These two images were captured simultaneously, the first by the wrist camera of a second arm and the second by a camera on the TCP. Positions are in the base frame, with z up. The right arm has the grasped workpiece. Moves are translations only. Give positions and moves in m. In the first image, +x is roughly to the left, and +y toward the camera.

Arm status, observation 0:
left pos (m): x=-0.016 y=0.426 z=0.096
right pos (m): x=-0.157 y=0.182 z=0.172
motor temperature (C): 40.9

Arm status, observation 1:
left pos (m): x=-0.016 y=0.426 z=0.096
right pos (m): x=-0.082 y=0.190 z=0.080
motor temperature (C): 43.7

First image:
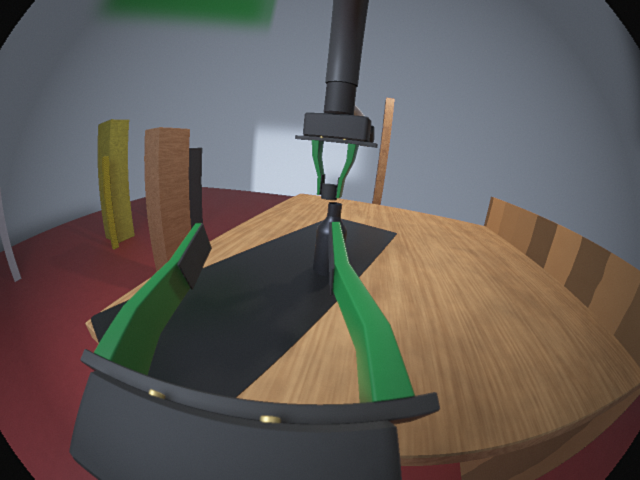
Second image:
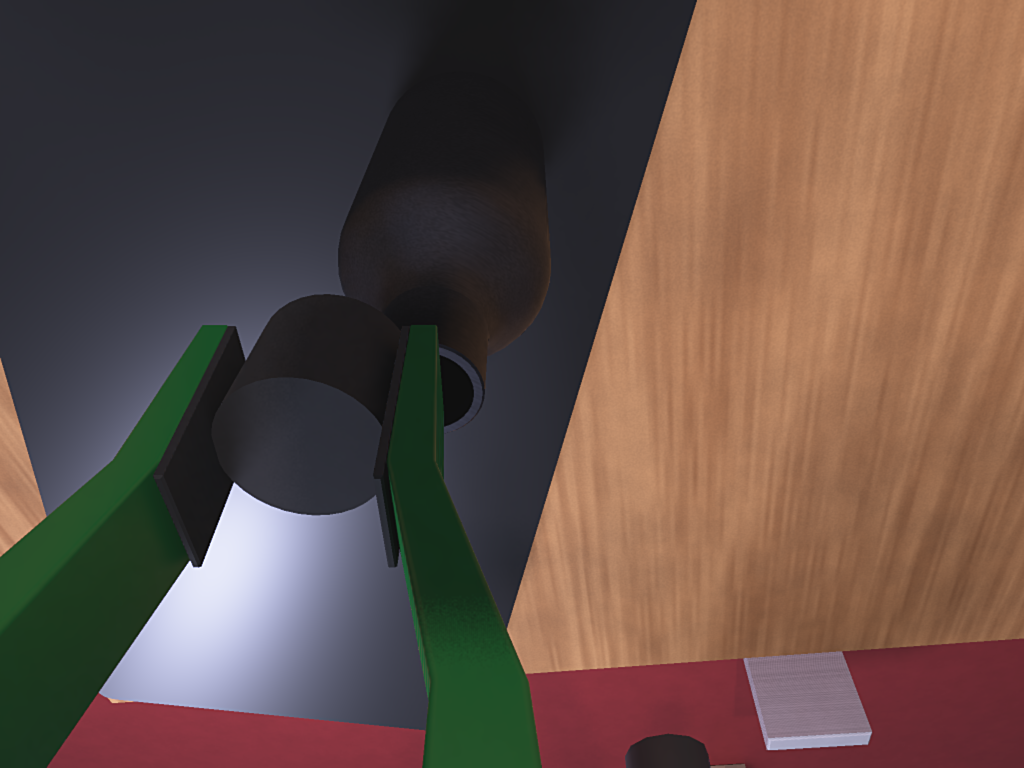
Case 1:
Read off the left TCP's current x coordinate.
-0.016 m
